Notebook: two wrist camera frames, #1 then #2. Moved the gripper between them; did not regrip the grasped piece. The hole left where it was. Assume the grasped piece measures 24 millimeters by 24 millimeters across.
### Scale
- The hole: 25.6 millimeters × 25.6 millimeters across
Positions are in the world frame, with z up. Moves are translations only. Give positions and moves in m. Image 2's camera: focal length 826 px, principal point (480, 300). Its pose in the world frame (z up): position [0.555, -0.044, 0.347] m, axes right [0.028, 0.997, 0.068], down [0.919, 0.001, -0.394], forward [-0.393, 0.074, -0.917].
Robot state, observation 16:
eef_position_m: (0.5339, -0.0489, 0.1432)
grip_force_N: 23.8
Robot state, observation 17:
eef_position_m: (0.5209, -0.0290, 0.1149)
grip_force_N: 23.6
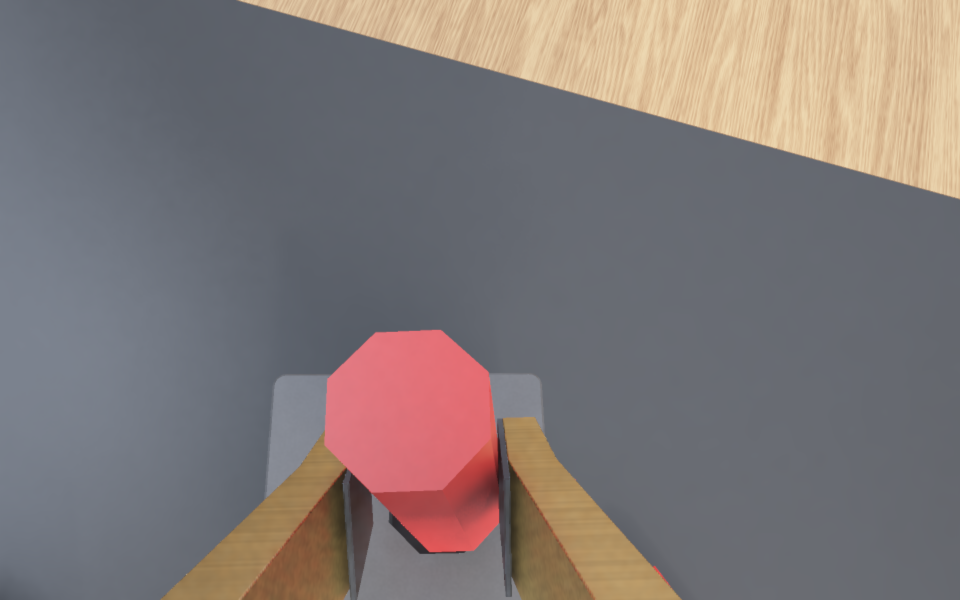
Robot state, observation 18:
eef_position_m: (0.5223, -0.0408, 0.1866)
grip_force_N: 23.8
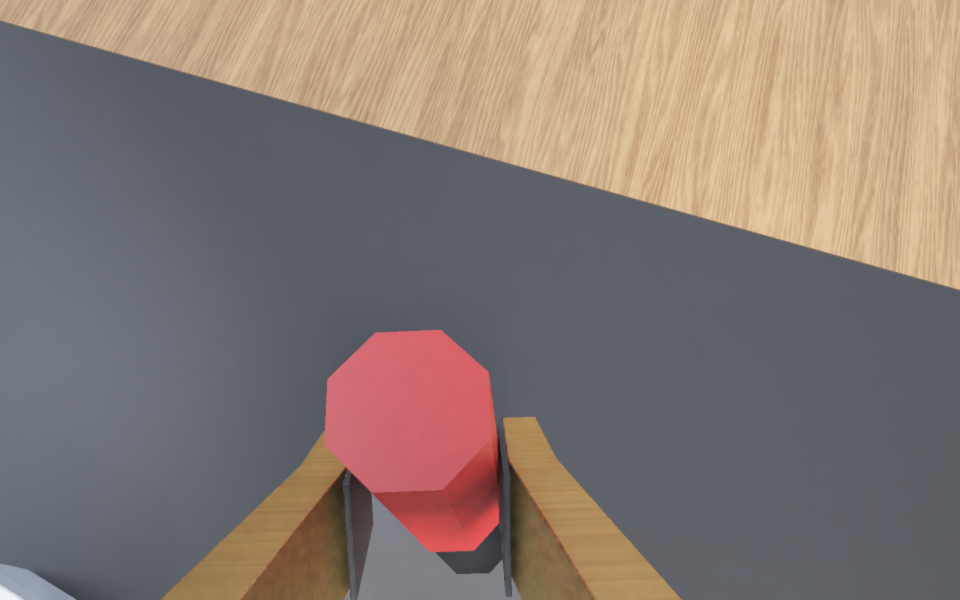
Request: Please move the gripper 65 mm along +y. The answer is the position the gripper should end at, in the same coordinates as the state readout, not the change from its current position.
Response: (0.5223, 0.0242, 0.1866)
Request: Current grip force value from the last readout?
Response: 23.8 N
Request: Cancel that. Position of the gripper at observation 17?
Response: (0.5209, -0.0290, 0.1149)
